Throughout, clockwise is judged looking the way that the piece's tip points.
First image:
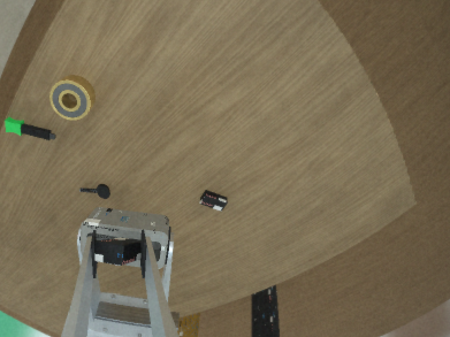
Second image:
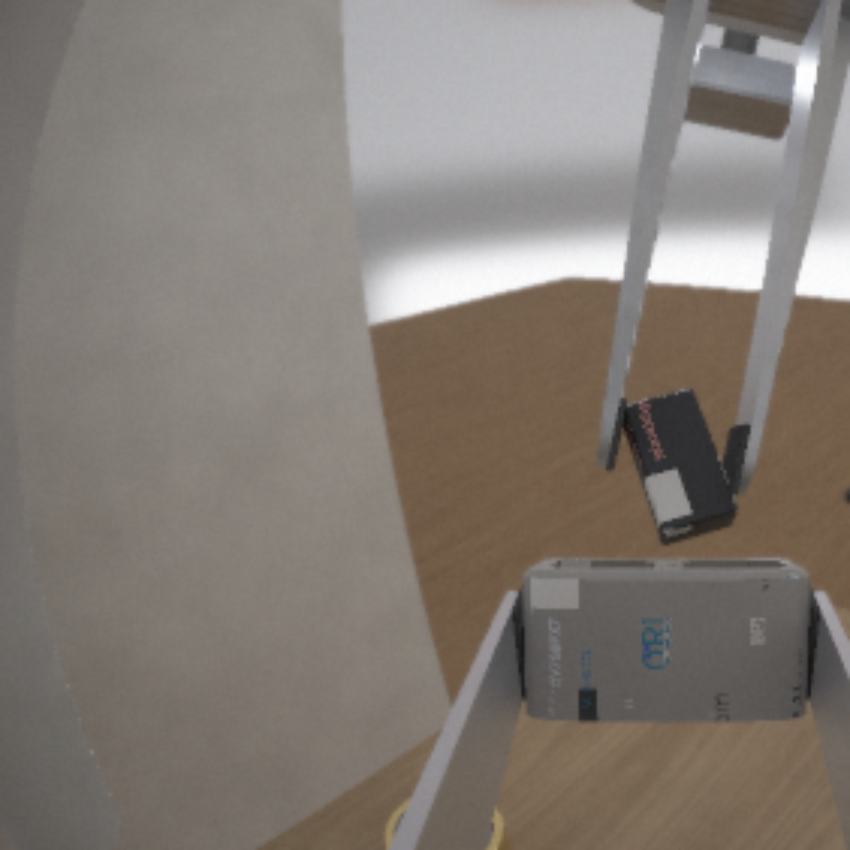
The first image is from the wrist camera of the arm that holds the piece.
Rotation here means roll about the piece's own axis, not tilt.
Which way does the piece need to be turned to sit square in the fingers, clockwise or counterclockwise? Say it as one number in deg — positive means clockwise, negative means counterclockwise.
-6
